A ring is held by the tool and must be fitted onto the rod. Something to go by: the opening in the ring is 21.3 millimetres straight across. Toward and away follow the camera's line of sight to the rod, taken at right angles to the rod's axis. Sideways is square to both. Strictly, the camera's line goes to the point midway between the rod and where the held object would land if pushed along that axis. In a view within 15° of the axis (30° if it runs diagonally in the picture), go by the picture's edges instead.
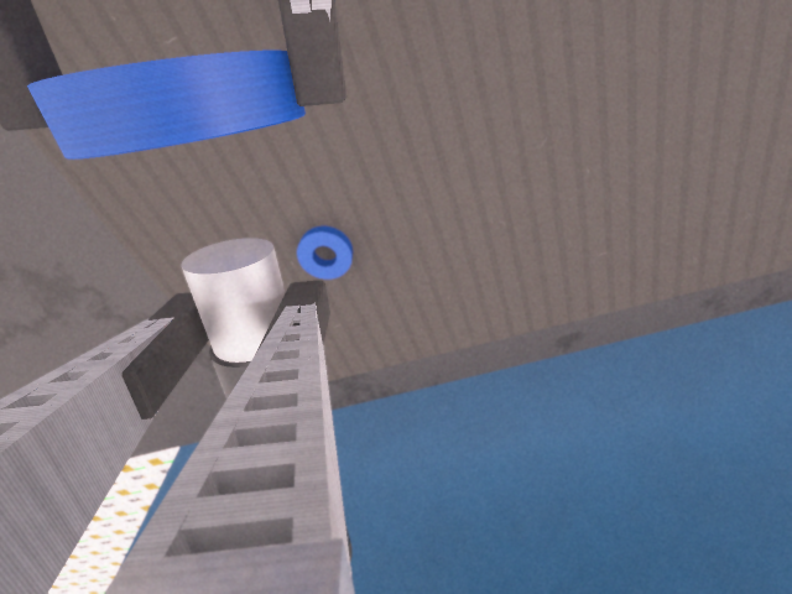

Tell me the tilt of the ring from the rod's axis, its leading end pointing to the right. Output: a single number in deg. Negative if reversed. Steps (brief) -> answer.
Leading end at (196, 133)
10 mm back along its center line: (176, 80)
If it were straight, that would be at (179, 80)
The difference has a component of 3.2 px to the left
At about 5.44 px/mm, that's 3.2 / 5.44 = 0.6 mm
Its rear end leans asin(0.6 / 10) = 3° that way, so its leading end points to the right
Answer: +3
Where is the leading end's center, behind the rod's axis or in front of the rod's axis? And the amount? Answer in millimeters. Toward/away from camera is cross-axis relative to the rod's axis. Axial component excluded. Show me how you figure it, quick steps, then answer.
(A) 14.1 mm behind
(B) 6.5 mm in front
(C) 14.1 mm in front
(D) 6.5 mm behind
Leading end at (196, 133), rod at (228, 254)
Gap along the axis ≈ 25.6 mm
Pushed straight on, it lands at (230, 244)
Its miss has a component of 9.1 px away from the viewer
Scale that way ≈ 1.41 px/mm
Offset = 9.1 / 1.41 = 6.5 mm
Answer: D
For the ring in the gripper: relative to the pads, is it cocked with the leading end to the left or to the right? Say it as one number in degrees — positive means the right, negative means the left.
+4
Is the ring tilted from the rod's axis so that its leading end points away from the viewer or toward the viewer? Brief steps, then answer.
If it were straight, the ring would be seen about 85° from end-on
It's seen about 87° from end-on
Its rear end leans 87 - 85 = 2° away from the viewer, so its leading end points toward the viewer
Answer: toward
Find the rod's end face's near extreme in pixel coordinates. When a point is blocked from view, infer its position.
(233, 270)
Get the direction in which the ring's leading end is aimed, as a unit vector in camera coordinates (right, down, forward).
[0.14, 0.86, 0.48]
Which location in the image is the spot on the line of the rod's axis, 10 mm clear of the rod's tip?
(215, 212)
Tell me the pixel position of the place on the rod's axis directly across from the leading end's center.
(192, 136)
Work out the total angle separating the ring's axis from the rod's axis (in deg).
4 deg
